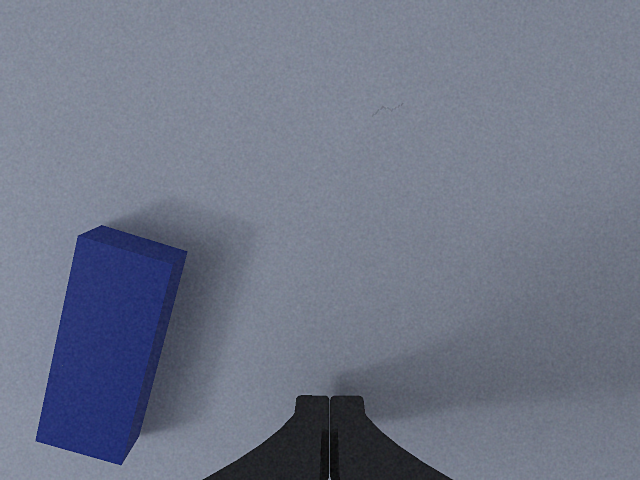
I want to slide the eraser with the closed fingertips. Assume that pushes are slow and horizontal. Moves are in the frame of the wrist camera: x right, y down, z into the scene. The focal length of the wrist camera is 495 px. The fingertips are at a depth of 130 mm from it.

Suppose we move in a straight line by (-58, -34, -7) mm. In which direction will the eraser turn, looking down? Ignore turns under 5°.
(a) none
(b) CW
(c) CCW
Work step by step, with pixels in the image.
The push goes from (329, 418) to (97, 293).
In the image, it goes mostly left.
The center of mass is at (111, 346).
The push's line passes above the center of mass.
Pushing left, above the center of mass, turns it counterclockwise.
Answer: c
